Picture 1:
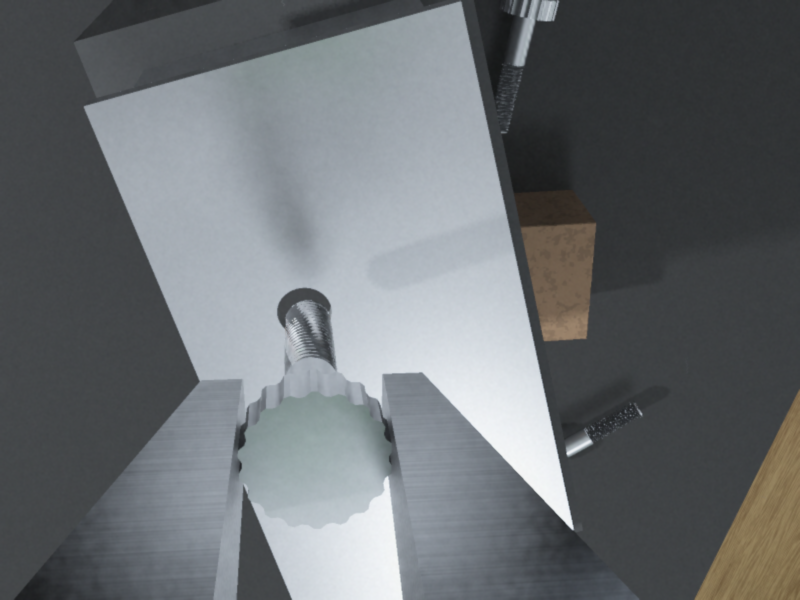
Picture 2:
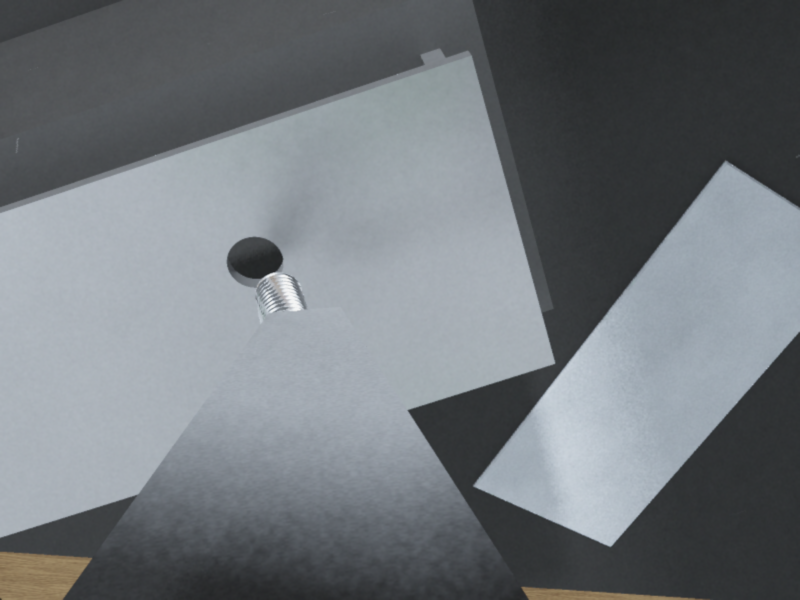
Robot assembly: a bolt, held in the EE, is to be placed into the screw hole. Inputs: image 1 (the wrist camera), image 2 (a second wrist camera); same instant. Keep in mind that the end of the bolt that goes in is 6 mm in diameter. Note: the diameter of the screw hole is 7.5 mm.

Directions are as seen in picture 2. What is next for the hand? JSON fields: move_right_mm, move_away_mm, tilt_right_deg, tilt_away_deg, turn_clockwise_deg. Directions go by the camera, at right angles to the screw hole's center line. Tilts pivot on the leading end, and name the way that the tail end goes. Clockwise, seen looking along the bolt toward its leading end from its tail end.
{"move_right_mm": -3.2, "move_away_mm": 0.0, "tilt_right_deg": -7, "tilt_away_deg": 0, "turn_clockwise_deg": 0}
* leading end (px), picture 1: (308, 321)
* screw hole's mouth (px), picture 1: (304, 312)
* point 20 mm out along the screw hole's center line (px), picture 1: (305, 392)
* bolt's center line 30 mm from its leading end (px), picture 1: (314, 433)
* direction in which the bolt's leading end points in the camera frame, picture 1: [-0.11, -0.34, 0.93]
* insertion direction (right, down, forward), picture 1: [-0.09, -0.46, 0.88]
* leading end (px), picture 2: (278, 292)
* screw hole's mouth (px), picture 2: (255, 262)
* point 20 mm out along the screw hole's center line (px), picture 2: (248, 337)
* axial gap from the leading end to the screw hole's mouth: 8 mm
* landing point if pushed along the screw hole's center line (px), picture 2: (279, 264)
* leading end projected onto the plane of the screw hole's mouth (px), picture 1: (307, 291)
